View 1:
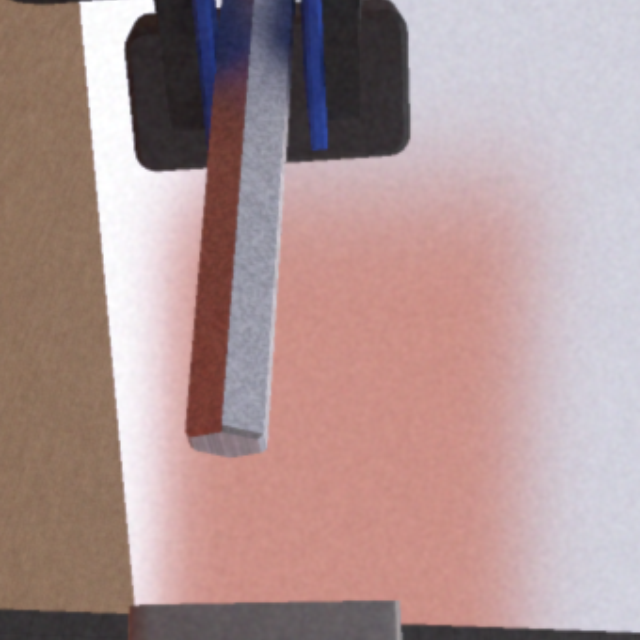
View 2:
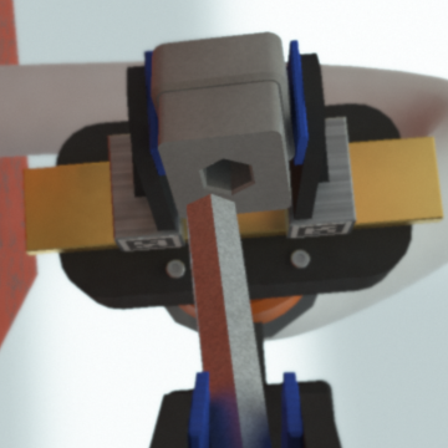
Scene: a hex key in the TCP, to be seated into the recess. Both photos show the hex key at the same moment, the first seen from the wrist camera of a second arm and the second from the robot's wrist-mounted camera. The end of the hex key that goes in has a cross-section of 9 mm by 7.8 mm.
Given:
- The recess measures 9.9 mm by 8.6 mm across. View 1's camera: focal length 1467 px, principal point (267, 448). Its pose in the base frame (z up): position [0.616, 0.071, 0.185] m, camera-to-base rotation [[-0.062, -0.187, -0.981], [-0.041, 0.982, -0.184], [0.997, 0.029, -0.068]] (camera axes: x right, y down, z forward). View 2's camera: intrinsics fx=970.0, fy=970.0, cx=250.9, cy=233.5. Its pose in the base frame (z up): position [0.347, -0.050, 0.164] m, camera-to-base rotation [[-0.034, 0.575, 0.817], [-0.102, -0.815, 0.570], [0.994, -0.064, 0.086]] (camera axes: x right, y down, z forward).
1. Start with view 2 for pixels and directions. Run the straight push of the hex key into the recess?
Not yet. Swing the hex key's rear end 5° left and 9° away from the camera, pivoting on its leading end. Roll it 10° counterclockwise, as seen from its rear end. Move the hex key 3 mm right and 14 mm away from the camera. Then guide it straight in.
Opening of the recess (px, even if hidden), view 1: (255, 612)
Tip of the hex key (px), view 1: (226, 445)
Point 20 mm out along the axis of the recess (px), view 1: (250, 389)
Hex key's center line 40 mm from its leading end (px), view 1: (252, 95)
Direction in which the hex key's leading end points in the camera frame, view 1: [-0.06, 0.94, -0.33]
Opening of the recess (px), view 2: (227, 177)
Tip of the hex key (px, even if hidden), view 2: (210, 211)
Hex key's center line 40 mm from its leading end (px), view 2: (236, 420)
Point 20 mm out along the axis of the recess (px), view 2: (230, 268)
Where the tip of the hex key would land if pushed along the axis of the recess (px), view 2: (208, 129)
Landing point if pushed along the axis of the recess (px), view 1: (229, 623)
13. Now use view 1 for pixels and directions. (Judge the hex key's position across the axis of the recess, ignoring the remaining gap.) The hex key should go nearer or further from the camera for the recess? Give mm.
Nearer, 14 mm.
